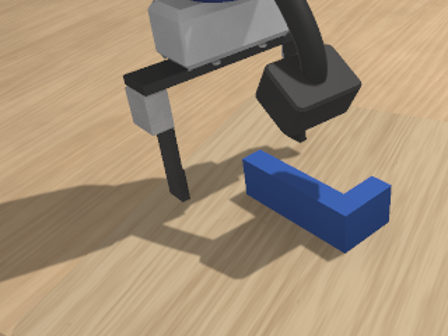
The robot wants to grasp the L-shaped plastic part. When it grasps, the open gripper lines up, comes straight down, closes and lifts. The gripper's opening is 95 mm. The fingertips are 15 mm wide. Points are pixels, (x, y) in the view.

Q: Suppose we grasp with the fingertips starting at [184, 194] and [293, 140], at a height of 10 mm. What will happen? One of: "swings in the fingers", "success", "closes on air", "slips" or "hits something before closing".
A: closes on air
